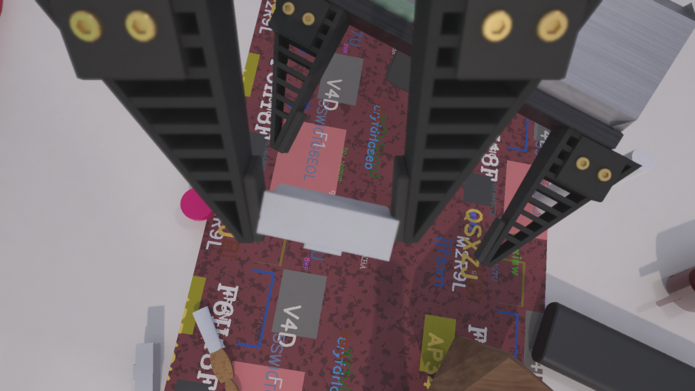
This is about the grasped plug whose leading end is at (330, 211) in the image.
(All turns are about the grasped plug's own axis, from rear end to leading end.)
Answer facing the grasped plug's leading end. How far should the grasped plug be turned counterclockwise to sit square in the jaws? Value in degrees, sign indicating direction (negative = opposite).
-13
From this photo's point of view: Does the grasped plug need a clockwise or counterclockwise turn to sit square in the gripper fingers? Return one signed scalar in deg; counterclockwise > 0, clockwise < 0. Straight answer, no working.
13
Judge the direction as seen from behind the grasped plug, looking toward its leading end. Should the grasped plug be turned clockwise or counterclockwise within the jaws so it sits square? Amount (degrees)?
13 degrees counterclockwise
